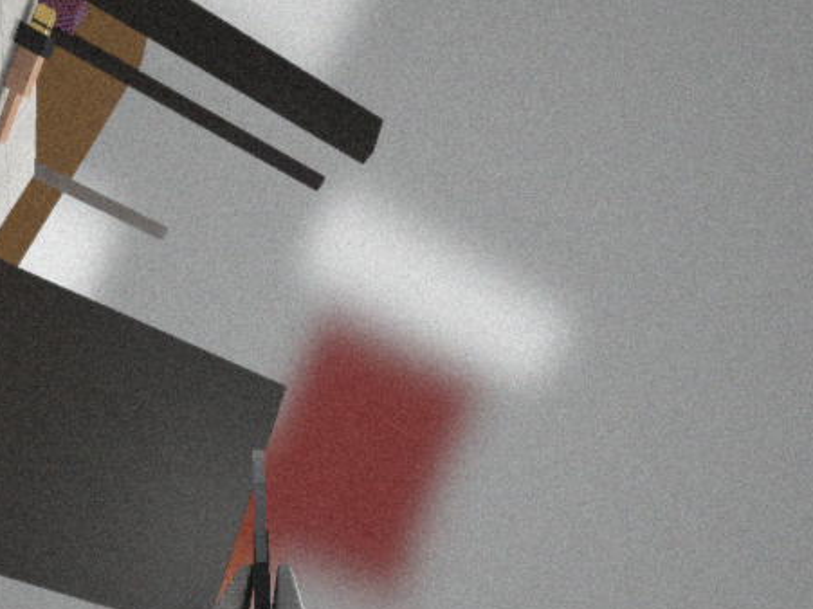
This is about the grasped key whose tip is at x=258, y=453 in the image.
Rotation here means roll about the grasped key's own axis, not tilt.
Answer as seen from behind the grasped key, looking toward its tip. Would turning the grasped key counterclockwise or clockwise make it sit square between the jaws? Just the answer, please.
Counterclockwise
